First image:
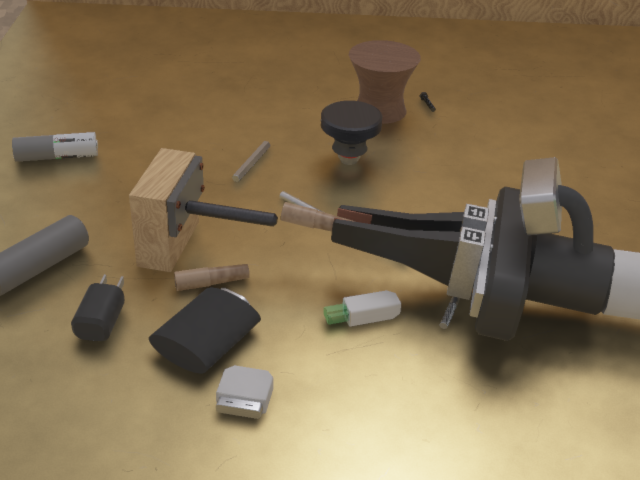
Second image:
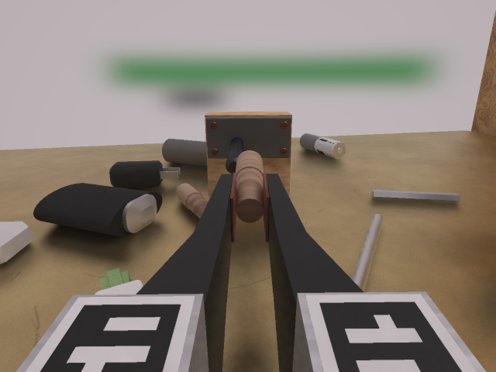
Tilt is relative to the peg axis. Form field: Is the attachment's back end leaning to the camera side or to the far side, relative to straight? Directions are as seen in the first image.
The back end leans 3° to the far side.

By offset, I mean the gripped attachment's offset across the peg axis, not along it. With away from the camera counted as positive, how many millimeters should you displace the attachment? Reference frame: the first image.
-5.0 mm

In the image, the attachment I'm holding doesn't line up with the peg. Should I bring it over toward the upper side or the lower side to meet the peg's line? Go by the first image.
lower

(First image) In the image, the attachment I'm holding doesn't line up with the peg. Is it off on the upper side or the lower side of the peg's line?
upper

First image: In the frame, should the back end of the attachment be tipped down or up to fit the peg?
up
